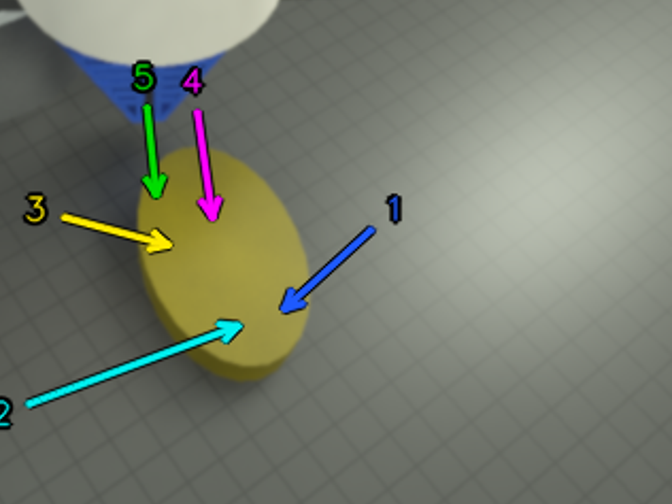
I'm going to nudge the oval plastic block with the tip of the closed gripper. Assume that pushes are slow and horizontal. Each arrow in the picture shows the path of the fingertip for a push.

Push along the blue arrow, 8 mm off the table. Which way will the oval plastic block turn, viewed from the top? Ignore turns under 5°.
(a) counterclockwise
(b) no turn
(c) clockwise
c
